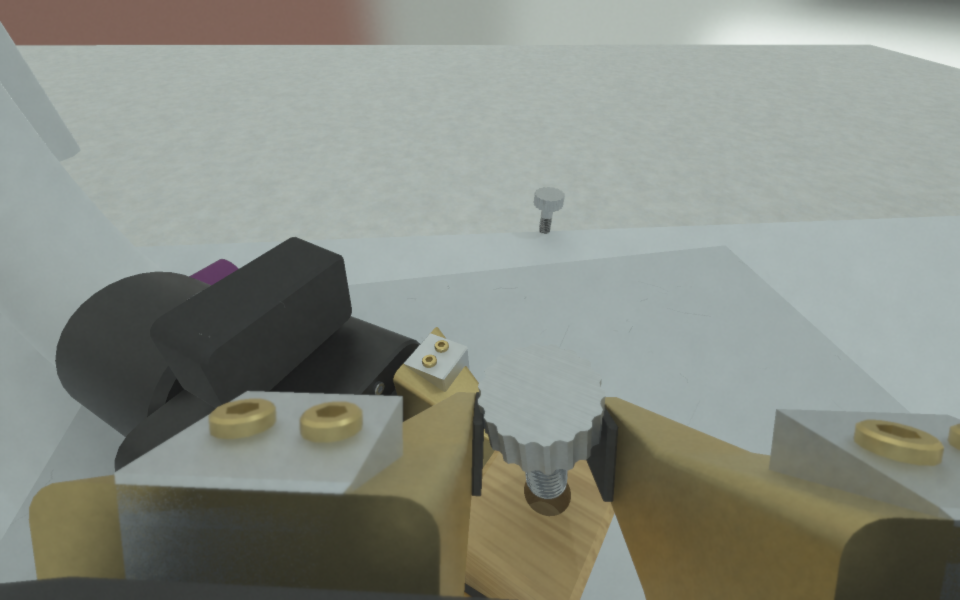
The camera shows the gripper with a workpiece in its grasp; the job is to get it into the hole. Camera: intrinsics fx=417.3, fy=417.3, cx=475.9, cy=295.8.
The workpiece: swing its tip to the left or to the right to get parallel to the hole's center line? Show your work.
Tip at [546, 479]
30 mm back along its center line: [540, 405]
If it were straight, that would be at [558, 405]
The difference has a component of 17.3 px to the left
At about 5.18 px/mm, that's 17.3 / 5.18 = 3.3 mm
Its tail end leans asin(3.3 / 30) = 6° that way, so its tip points to the right
So: Left

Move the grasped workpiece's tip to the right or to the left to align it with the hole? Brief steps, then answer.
Tip at [546, 479], hole at [547, 491]
Gap along the axis ≈ 2.0 mm
Pushed straight in, it lands at [546, 483]
Its miss has a component of 2.6 px to the left
Scale that way ≈ 4.23 px/mm
Offset = 2.6 / 4.23 = 0.6 mm
So: Right

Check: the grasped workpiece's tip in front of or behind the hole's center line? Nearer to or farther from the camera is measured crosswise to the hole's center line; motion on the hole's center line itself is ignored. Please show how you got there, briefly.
Tip at [546, 479], hole at [547, 491]
Gap along the axis ≈ 2.0 mm
Pushed straight in, it lands at [546, 483]
Its miss has a component of 7.6 px away from the viewer
Scale that way ≈ 3.97 px/mm
Offset = 7.6 / 3.97 = 1.9 mm
So: Behind

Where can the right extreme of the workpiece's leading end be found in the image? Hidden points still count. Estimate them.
[566, 483]

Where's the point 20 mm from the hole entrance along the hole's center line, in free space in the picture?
[554, 447]

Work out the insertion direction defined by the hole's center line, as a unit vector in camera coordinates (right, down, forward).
[0.03, 0.77, 0.64]

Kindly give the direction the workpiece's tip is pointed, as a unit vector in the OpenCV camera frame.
[0.14, 0.77, 0.62]

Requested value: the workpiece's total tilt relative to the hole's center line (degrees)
7
